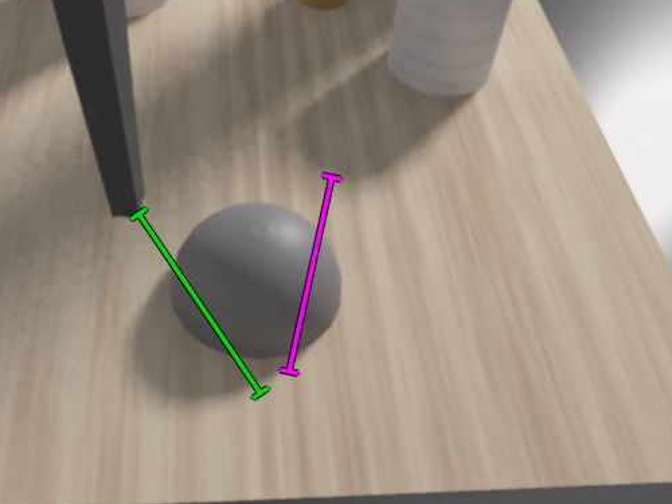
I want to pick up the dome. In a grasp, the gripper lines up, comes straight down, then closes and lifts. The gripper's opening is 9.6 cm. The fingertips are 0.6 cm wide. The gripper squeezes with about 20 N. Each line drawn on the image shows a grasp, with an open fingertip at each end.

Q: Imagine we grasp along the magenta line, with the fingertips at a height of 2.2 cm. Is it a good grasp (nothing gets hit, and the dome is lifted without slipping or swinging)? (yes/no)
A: no
